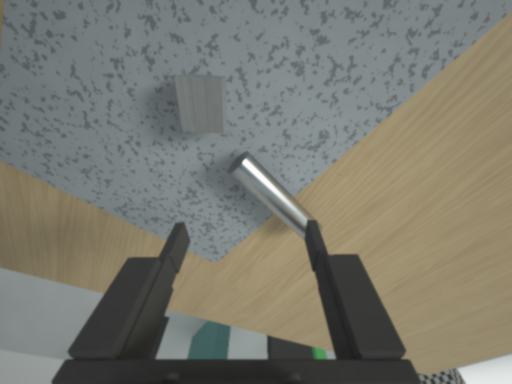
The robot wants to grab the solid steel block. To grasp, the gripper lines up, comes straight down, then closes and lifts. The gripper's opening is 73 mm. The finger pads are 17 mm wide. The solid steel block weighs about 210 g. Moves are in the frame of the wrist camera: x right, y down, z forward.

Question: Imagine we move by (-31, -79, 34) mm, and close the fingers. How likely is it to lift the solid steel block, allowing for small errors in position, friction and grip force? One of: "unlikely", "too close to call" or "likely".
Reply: likely
